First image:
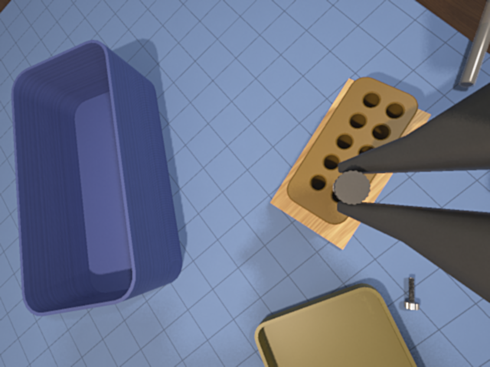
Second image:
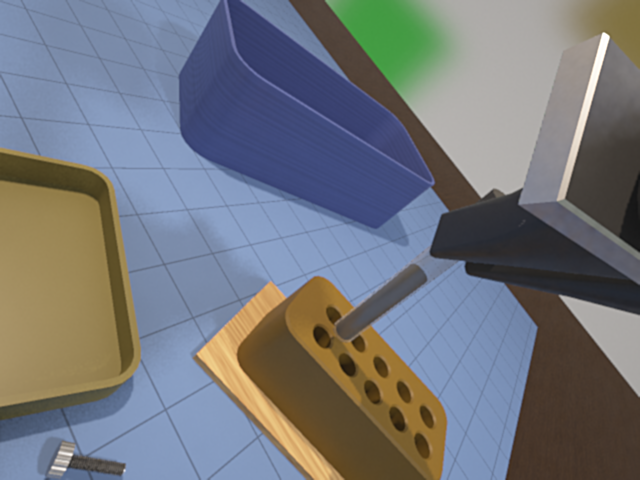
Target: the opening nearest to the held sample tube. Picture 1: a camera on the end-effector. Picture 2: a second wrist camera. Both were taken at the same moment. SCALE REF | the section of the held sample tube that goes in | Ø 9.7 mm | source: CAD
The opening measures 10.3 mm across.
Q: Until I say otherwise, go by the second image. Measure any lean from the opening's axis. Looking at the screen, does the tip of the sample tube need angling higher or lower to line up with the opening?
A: Higher
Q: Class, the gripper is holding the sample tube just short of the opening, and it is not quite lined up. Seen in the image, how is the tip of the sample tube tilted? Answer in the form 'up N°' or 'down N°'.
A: down 4.1°
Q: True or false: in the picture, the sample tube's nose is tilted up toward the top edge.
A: False
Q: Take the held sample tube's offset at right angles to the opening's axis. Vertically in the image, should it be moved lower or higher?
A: Higher
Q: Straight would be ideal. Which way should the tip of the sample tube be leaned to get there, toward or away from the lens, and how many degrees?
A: Toward the lens, 5.5°
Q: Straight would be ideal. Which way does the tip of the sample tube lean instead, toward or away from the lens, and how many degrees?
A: Away from the lens, 5.5°
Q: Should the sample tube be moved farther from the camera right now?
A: No
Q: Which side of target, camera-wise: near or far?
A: Far.
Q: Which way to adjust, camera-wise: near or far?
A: Near.
